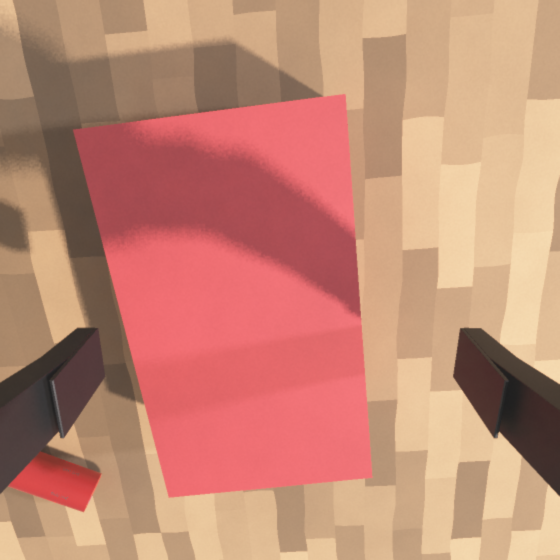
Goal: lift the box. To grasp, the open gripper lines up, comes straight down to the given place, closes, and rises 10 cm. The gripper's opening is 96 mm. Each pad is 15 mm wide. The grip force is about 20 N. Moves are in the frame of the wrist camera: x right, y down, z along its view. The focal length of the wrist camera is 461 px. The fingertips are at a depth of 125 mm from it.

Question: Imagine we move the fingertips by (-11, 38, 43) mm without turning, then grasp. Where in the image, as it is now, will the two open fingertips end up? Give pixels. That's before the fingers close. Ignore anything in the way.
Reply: (117, 439) and (380, 439)

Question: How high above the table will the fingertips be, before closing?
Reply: 25 mm

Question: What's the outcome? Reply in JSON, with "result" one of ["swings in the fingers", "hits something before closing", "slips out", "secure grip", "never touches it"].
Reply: {"result": "secure grip"}
